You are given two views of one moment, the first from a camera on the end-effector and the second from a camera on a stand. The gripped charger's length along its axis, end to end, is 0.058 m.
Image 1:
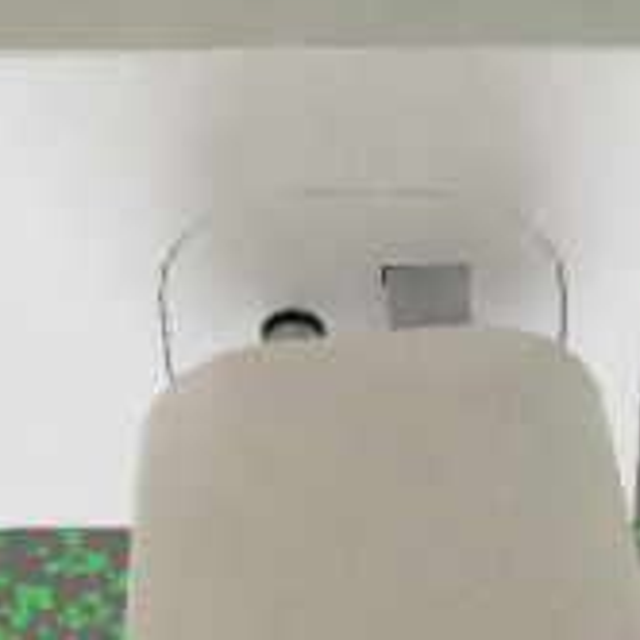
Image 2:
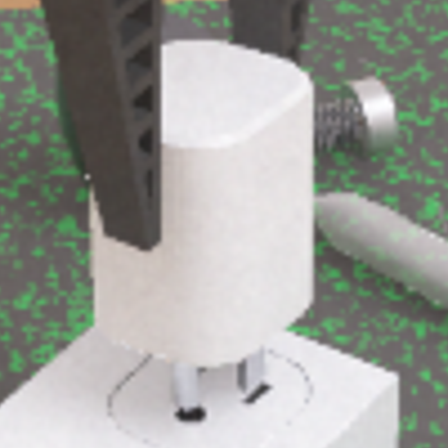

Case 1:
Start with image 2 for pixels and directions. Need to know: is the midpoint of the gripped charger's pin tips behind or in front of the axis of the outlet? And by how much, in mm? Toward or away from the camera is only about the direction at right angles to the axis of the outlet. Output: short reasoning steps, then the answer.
Image 2: tip at (205, 388), outlet at (210, 397)
Image 1: tip at (364, 335), outlet at (364, 332)
Let g be the gap along the axis, d the offset away from image 2's camera, and s the offset to the right in image 2
s ≈ -0.8 mm
In image 2 it looks 1.4 mm out along the axis: 0.79 g + 0.62 d = 1.4
In image 1 it looks 0.3 mm out along the axis: 0.73 g - 0.42 d + 0.53 s = 0.3
Solving: g = 1.3 mm, d = 0.6 mm
So: 0.6 mm behind
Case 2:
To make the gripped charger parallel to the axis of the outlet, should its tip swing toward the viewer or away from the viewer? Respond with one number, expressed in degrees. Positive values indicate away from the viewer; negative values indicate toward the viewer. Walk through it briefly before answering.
Tip at (205, 388)
50 mm back along its center line: (199, 131)
If it were straight, that would be at (200, 149)
The difference has a component of 19.4 px away from the viewer
At about 3.44 px/mm, that's 19.4 / 3.44 = 5.6 mm
Its rear end leans asin(5.6 / 50) = 6° that way, so its tip points toward the viewer
So: 6
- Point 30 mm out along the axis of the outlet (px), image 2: (207, 256)
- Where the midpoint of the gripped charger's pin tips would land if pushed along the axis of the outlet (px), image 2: (205, 394)
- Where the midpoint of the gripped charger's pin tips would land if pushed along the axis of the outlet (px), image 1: (364, 323)
